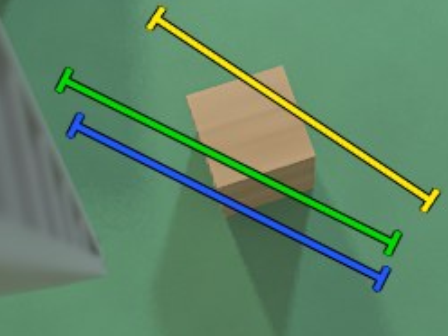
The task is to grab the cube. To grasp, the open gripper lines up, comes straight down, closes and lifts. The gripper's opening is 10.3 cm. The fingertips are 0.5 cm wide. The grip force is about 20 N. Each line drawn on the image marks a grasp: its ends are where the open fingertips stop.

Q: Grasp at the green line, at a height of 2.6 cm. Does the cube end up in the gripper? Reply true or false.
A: false
